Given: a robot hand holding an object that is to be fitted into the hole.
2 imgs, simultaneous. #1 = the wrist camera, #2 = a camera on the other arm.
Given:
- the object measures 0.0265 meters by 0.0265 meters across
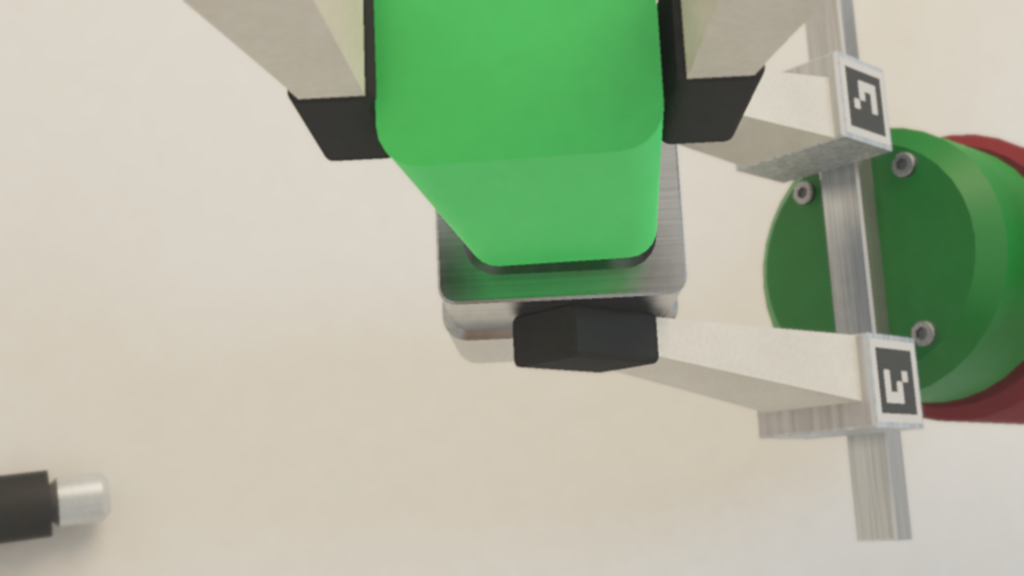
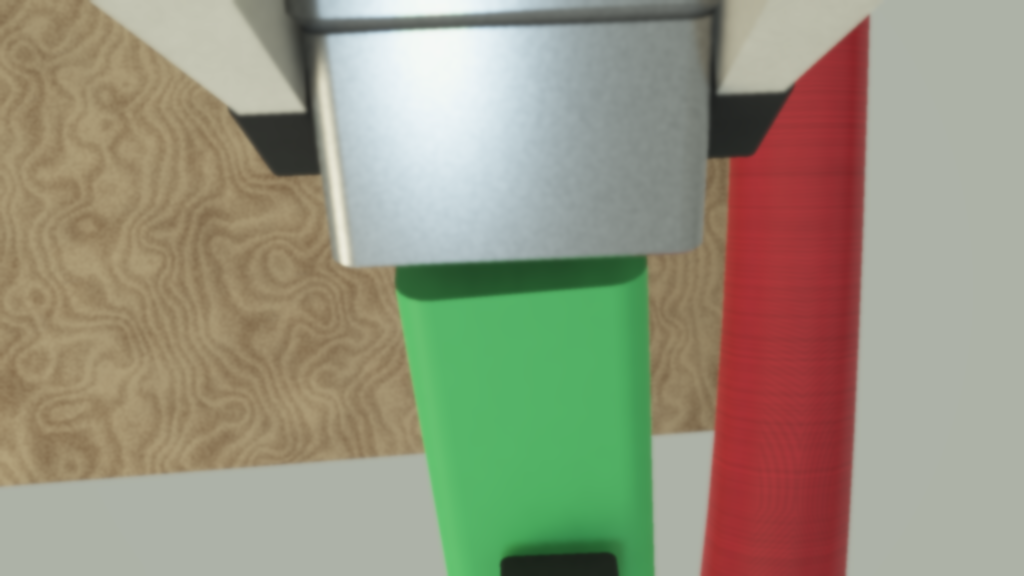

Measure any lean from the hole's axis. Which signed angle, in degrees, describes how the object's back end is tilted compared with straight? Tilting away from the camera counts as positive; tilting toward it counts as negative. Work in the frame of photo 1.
-3°

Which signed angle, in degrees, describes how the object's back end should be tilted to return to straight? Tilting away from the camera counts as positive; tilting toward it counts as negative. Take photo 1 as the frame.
+3°

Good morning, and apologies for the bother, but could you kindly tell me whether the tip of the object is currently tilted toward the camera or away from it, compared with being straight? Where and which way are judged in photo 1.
Away

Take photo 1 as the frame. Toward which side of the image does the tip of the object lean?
Right

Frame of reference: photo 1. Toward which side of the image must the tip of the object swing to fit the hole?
Left
